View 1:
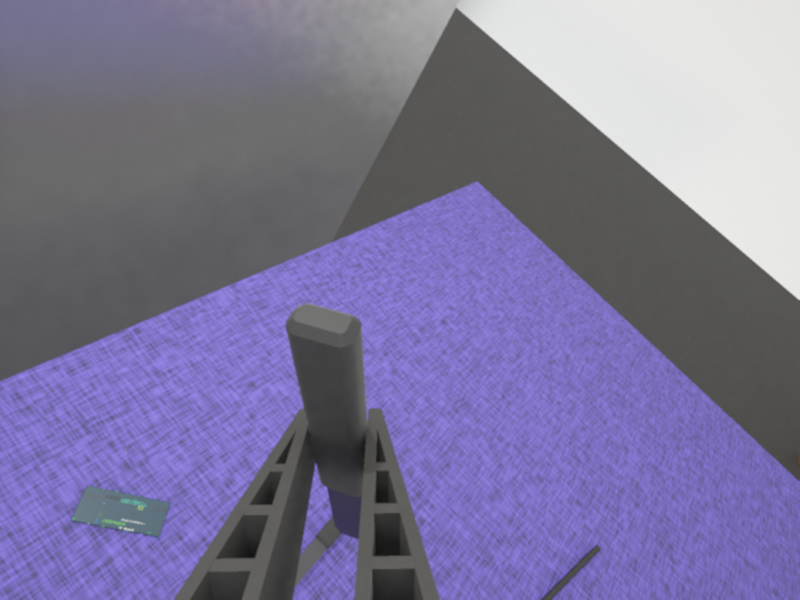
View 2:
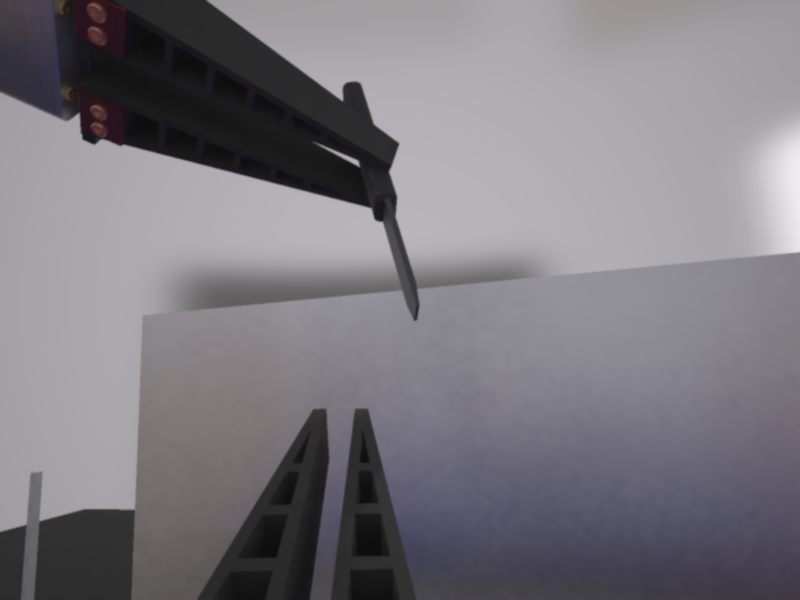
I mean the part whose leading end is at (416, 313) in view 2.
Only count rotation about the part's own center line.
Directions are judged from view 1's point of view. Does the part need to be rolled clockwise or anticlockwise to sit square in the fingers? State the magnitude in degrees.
anticlockwise, 20 deg
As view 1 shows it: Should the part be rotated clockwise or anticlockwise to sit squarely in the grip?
anticlockwise
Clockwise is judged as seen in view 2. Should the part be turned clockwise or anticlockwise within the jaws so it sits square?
clockwise
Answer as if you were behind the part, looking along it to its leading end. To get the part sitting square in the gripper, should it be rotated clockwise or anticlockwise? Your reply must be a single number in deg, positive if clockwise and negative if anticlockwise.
-20
